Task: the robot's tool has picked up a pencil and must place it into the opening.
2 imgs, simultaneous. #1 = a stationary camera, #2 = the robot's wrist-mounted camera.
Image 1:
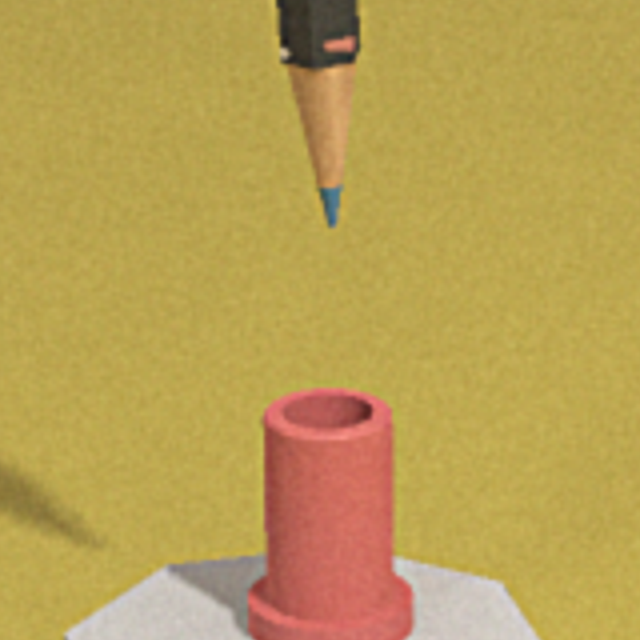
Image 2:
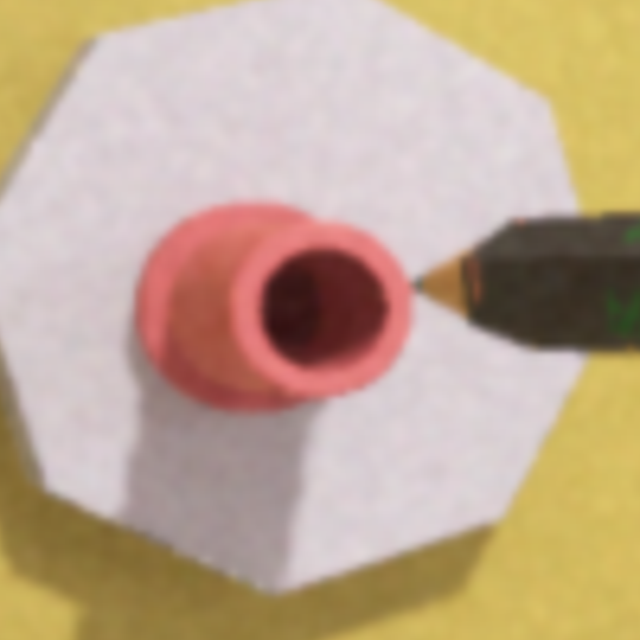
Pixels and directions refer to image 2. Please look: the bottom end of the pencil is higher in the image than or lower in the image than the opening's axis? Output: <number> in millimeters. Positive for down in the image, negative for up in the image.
-2
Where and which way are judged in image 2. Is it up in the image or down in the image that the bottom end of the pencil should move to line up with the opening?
down
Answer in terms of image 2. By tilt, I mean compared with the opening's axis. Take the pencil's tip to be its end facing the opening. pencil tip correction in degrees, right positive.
4
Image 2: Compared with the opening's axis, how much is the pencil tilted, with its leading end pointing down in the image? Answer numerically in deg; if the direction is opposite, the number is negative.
0
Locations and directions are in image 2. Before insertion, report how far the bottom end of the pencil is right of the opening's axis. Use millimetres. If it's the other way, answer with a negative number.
1
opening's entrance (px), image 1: [327, 411]
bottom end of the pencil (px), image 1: [332, 225]
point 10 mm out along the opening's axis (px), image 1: [326, 323]
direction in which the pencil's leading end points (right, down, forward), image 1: [0.05, 0.93, 0.36]
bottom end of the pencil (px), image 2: [415, 284]
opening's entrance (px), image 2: [324, 309]
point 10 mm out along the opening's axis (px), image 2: [359, 310]
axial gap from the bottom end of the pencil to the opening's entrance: 22 mm
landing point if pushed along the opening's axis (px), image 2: [333, 284]
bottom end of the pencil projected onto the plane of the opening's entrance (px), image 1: [335, 418]
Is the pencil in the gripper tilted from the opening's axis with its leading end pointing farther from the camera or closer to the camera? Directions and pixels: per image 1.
farther
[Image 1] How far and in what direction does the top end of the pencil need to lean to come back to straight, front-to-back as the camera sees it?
3° away from the camera
